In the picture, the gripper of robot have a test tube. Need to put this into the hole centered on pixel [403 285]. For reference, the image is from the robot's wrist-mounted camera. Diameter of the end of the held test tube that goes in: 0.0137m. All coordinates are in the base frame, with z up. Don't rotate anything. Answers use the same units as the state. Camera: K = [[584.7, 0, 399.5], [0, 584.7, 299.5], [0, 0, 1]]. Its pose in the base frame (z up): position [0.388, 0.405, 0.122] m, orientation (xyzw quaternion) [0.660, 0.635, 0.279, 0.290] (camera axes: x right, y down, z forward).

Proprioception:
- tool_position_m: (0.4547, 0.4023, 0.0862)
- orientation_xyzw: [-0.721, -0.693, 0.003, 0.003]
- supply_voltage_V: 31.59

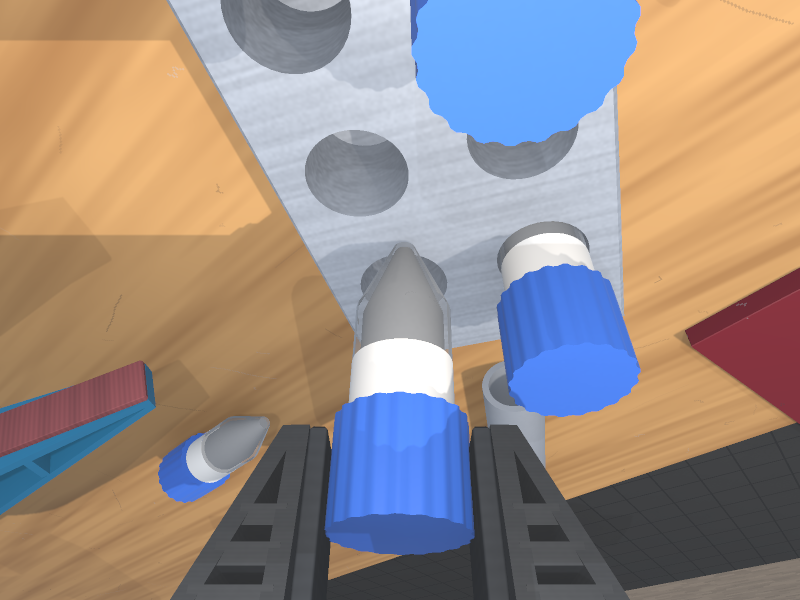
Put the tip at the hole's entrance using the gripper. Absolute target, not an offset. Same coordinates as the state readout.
(0.4634, 0.4019, 0.0859)
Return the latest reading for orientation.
[-0.721, -0.693, 0.003, 0.003]
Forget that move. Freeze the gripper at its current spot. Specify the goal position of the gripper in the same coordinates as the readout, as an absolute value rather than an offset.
(0.4547, 0.4023, 0.0862)
